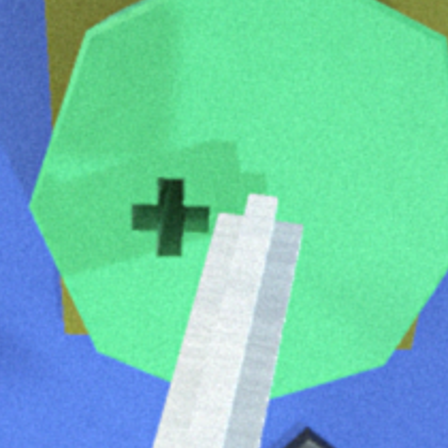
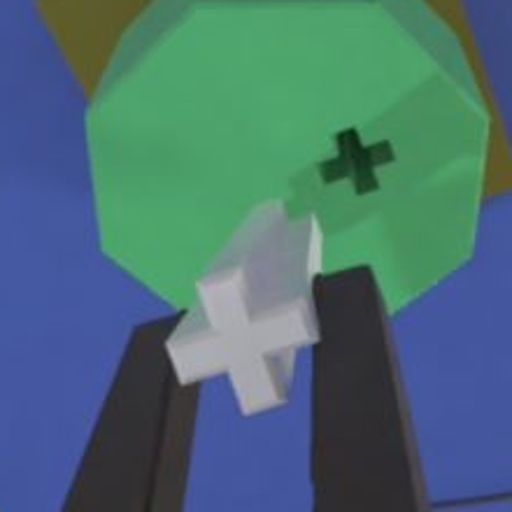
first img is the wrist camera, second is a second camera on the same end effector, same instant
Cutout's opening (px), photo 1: (169, 218)
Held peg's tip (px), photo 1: (260, 225)
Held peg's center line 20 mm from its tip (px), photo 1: (241, 306)
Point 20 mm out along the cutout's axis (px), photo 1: (161, 251)
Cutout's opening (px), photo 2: (355, 162)
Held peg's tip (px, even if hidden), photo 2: (281, 236)
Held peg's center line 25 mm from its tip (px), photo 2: (274, 254)
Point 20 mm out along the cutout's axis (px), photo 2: (361, 215)
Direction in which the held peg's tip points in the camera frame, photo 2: [0.10, -0.07, 0.99]
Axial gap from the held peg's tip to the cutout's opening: 13.2 mm
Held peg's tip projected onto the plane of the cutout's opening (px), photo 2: (282, 201)
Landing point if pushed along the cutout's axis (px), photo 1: (259, 205)
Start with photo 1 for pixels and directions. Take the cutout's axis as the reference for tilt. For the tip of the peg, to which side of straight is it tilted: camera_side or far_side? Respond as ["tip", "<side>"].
["tip", "camera_side"]
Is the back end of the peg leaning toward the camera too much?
No
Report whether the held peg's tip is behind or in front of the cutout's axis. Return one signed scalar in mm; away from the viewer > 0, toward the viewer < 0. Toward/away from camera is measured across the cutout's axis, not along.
-4.0
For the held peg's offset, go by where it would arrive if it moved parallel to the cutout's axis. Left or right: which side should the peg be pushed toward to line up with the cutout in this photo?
left
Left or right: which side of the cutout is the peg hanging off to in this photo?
right
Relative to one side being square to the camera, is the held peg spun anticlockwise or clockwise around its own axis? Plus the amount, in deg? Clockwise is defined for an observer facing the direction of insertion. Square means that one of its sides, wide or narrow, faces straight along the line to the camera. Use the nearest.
5° anticlockwise
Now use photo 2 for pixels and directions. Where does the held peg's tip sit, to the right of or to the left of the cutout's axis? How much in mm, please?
15.6 mm left
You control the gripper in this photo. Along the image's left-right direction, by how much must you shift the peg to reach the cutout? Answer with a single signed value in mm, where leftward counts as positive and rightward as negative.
-15.6 mm
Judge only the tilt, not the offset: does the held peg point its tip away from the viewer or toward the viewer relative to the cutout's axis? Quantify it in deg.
27° away
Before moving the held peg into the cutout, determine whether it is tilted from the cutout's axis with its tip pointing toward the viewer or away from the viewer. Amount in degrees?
27° away
